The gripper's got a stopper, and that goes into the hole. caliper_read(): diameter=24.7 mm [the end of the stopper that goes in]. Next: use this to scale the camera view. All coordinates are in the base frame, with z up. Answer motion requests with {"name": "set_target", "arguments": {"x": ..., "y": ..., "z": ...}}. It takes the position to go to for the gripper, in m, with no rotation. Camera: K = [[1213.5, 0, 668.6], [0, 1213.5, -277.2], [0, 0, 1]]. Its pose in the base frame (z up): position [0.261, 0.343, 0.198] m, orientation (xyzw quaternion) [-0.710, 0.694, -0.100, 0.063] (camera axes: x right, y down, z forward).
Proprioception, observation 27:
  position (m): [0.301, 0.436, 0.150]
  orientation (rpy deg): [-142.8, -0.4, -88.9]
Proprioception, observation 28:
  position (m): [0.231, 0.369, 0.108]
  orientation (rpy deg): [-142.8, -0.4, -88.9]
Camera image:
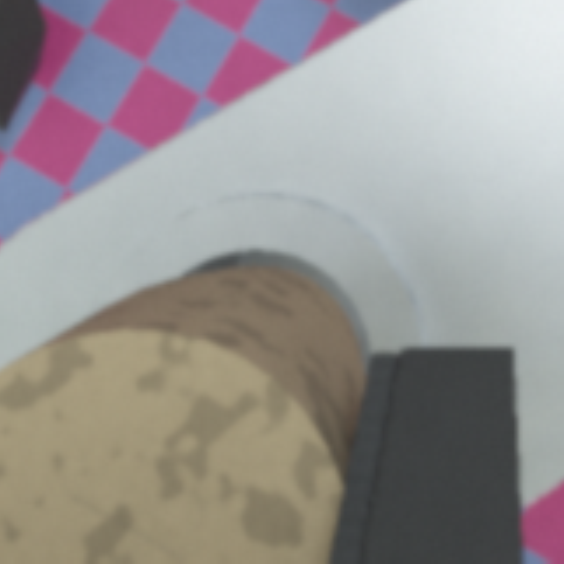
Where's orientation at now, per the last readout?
[-142.8, -0.4, -88.9]

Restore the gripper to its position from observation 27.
{"name": "set_target", "arguments": {"x": 0.301, "y": 0.436, "z": 0.150}}

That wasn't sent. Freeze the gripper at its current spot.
{"name": "set_target", "arguments": {"x": 0.231, "y": 0.369, "z": 0.108}}
